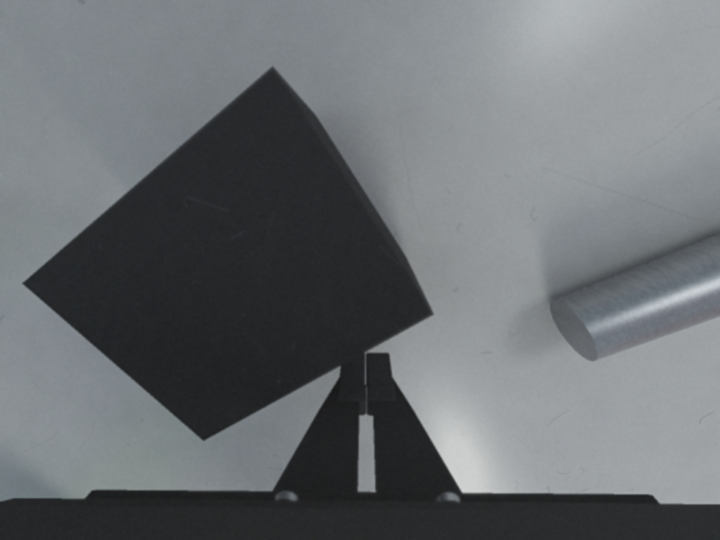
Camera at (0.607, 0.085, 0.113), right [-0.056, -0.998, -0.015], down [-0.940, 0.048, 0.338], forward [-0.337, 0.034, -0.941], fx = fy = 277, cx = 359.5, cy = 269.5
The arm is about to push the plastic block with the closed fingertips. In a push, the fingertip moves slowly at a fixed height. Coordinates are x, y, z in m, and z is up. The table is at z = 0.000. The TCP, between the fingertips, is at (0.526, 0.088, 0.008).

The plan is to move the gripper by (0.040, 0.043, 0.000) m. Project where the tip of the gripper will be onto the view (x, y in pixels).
(257, 282)

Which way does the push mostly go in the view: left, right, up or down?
left

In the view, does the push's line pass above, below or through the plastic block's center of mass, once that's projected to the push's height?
Below it

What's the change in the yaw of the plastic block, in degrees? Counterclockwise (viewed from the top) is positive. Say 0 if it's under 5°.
-37

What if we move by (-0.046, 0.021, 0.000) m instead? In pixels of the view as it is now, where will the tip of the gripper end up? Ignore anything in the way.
(330, 435)

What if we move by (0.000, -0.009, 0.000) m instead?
(386, 358)

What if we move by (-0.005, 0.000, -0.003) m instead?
(366, 363)

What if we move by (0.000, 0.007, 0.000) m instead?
(349, 359)
